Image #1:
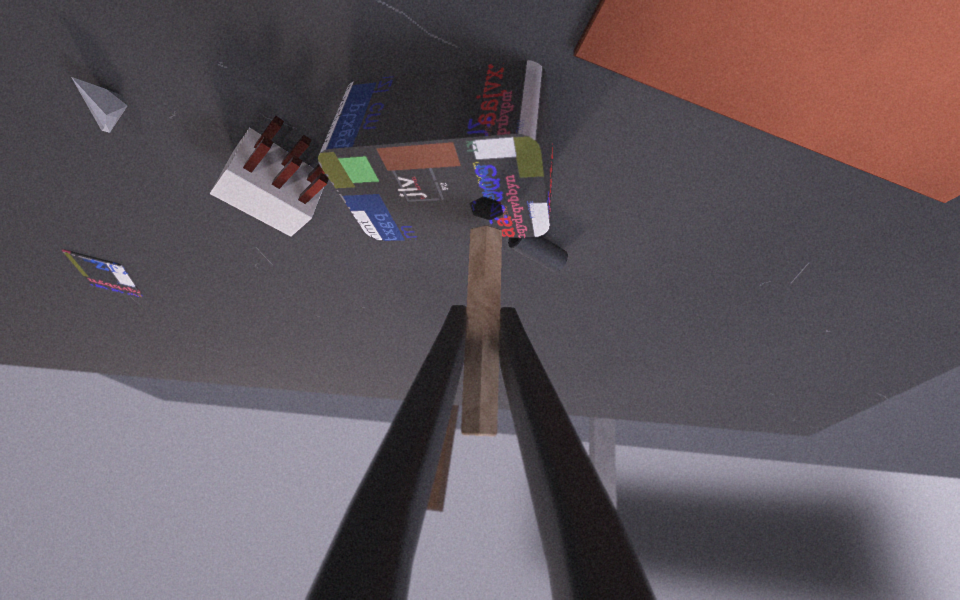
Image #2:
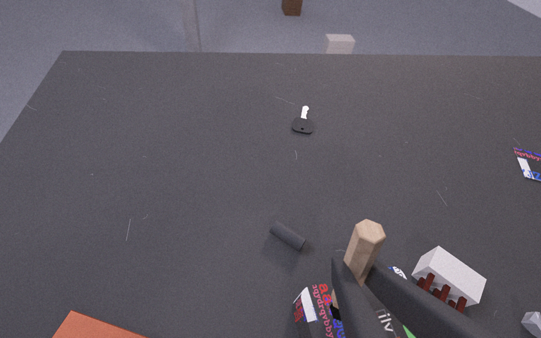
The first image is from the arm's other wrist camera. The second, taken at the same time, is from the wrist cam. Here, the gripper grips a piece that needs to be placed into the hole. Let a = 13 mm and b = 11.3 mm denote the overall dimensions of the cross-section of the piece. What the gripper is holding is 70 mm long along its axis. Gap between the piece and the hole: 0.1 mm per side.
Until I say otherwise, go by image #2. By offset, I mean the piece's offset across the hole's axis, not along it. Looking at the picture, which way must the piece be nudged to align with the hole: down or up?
Down

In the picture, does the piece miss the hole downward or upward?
It misses upward in the picture.

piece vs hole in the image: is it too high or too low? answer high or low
high

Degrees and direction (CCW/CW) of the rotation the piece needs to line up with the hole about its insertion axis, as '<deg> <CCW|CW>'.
14 CCW

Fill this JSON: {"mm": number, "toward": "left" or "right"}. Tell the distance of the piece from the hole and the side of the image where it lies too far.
{"mm": 0.9, "toward": "left"}

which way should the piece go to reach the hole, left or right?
right

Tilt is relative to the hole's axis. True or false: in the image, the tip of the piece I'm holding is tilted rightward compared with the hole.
True

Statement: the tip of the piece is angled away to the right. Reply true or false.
true

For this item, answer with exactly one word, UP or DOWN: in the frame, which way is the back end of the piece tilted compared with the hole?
UP

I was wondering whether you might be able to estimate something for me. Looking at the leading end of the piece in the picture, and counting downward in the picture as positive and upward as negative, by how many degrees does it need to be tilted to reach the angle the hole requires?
-12°

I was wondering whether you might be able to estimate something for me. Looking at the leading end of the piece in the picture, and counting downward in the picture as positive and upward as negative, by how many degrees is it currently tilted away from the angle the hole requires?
+12°
